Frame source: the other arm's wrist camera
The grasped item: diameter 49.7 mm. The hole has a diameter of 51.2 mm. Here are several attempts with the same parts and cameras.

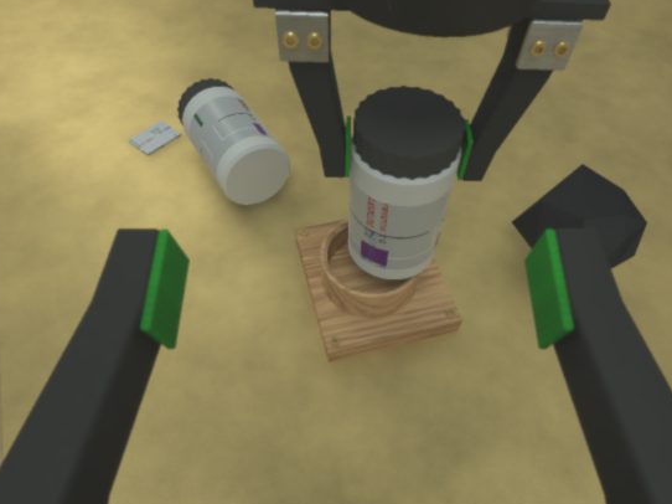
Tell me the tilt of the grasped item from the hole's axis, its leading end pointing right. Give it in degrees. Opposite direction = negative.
0

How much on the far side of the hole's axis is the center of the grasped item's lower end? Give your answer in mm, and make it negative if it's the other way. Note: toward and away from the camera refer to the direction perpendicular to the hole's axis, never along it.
+4.7

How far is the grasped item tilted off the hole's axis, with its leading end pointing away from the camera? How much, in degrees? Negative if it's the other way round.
0

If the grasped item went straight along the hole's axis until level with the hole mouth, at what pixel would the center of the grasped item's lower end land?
(390, 249)

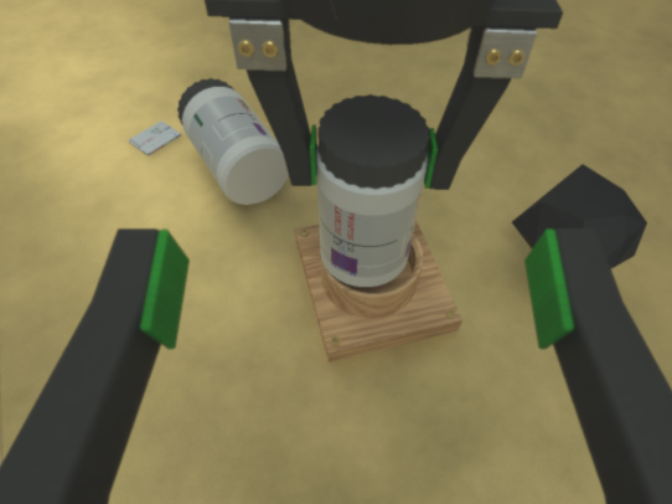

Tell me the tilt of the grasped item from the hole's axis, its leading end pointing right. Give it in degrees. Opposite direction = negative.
0

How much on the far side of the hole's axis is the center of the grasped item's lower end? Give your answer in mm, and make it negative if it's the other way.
-0.5

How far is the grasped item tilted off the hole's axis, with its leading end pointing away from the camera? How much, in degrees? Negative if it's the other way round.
0

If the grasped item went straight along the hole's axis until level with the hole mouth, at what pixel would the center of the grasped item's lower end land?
(364, 253)

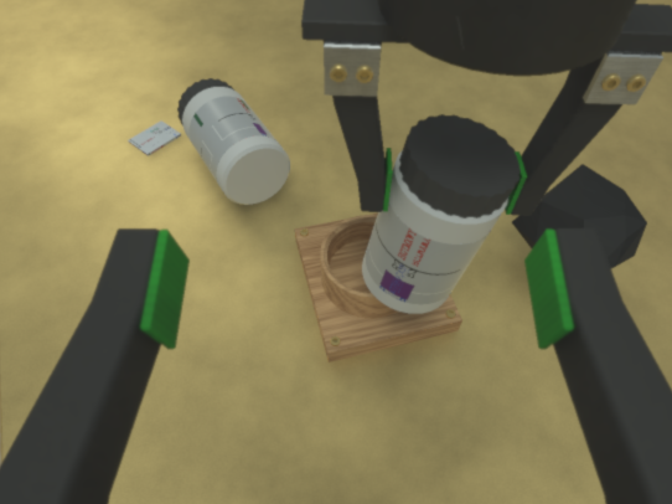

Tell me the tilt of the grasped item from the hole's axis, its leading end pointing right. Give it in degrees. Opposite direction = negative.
-8

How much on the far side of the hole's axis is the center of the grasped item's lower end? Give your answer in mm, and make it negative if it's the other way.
-15.9

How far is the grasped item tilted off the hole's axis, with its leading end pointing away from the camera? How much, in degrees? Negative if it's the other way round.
-2

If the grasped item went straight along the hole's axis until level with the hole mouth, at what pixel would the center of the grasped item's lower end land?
(405, 281)

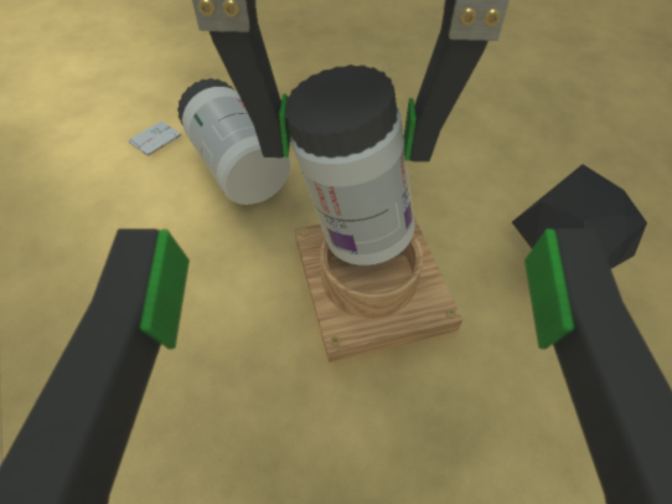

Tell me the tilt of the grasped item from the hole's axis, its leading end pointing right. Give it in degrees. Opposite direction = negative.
+12

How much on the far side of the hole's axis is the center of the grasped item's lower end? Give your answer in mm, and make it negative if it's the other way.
+6.4

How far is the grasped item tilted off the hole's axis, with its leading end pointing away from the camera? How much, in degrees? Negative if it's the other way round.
0

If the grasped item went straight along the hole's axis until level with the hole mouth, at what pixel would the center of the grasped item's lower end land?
(369, 244)

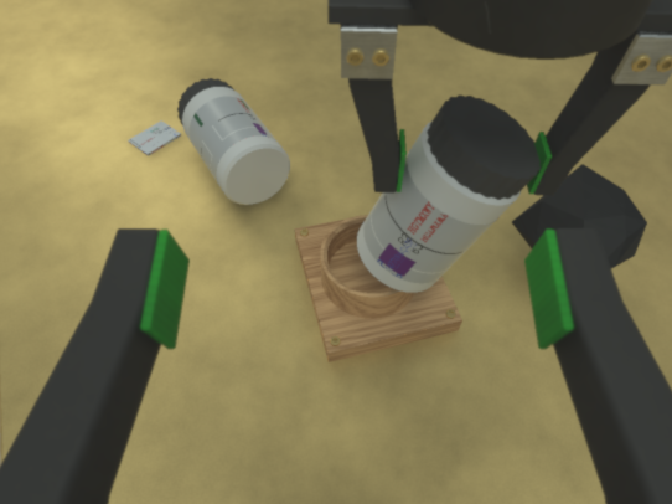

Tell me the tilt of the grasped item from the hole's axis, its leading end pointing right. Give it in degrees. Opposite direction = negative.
-20

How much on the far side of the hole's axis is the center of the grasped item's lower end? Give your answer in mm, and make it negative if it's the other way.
-7.7

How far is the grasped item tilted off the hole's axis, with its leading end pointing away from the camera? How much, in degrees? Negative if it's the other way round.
-3

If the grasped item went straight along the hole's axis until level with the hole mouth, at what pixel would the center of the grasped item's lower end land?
(395, 267)

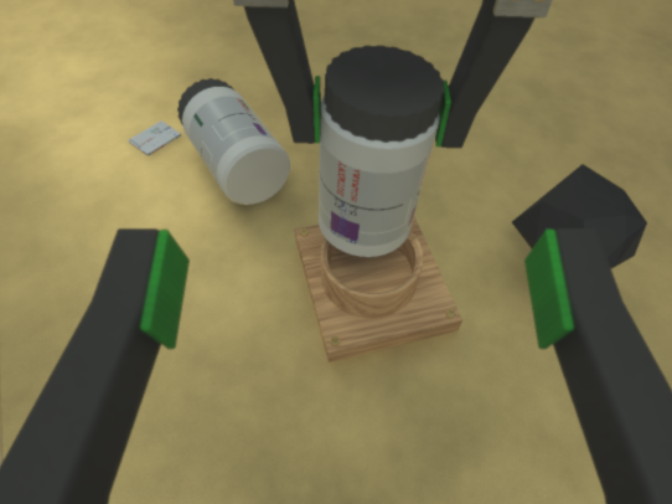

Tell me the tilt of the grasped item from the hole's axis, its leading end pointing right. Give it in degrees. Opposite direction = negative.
-3

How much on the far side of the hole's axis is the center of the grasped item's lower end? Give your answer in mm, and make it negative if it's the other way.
+4.3

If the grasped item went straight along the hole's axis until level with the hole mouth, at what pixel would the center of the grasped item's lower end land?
(362, 246)

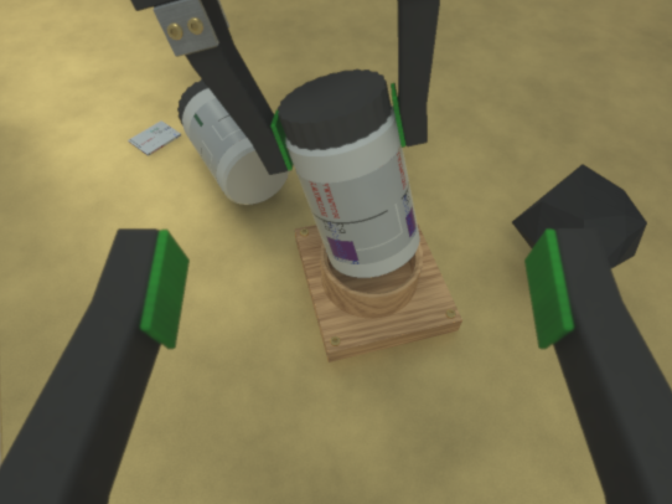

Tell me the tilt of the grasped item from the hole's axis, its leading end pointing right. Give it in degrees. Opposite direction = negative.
+17

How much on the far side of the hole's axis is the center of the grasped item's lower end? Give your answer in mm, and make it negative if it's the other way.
-6.8

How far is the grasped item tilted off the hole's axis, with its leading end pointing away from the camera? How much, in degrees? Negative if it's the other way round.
-10

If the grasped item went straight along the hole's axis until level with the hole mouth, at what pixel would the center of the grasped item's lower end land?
(372, 263)
